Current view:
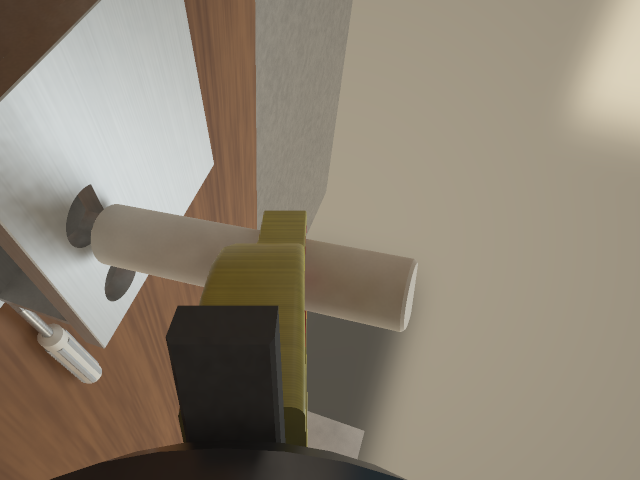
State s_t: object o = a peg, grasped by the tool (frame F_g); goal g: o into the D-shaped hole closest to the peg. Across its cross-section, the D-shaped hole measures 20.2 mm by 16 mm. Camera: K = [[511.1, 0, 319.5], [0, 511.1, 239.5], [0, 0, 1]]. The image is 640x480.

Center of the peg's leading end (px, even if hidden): (111, 233)
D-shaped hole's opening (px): (88, 215)
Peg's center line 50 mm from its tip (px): (253, 263)
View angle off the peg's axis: 51°
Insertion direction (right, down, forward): [-0.95, -0.29, 0.13]
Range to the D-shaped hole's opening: 16.8 cm
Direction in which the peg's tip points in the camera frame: [-0.94, -0.17, 0.29]
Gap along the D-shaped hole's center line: 3.3 mm
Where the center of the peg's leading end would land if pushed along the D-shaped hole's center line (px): (101, 230)

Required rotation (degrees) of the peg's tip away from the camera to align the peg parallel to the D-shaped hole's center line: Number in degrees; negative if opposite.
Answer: -10

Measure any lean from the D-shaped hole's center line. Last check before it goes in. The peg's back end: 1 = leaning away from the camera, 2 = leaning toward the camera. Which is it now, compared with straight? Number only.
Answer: 2

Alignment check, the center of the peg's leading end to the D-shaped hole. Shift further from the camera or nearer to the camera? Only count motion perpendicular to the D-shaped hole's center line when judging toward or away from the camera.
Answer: Nearer

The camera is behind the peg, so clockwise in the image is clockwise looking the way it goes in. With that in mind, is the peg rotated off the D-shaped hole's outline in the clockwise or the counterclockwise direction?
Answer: It's rotated off in the clockwise direction.

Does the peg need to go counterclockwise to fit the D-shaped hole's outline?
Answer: Yes

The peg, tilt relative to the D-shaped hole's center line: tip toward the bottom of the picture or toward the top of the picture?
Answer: Down

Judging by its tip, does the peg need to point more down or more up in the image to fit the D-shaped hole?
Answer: up
